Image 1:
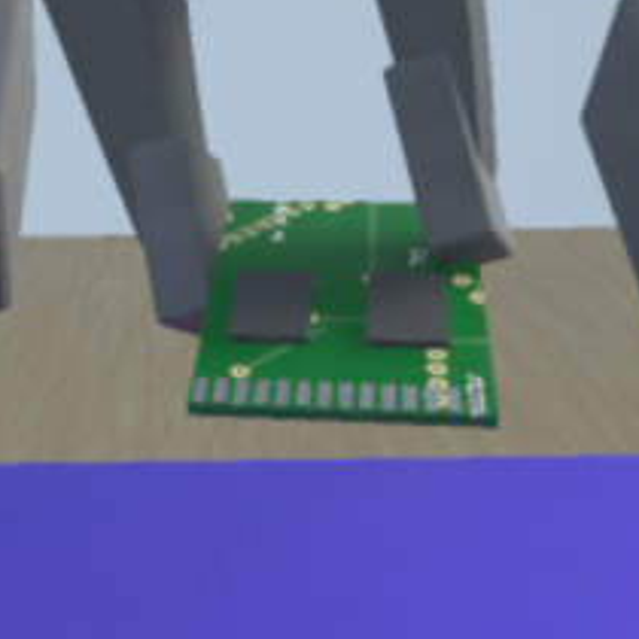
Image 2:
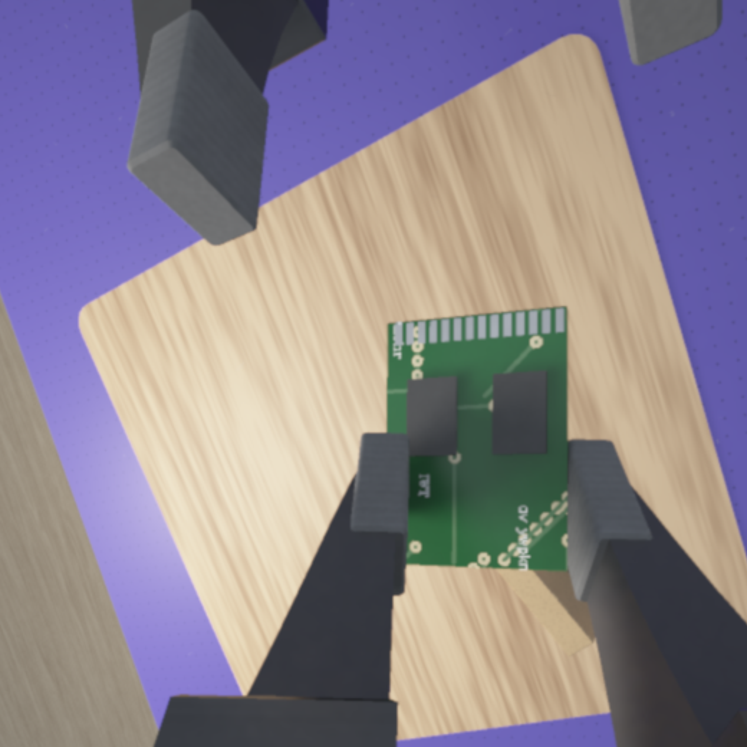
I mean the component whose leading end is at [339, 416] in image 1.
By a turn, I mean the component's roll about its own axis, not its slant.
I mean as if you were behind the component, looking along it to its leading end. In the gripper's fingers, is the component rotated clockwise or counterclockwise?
Counterclockwise
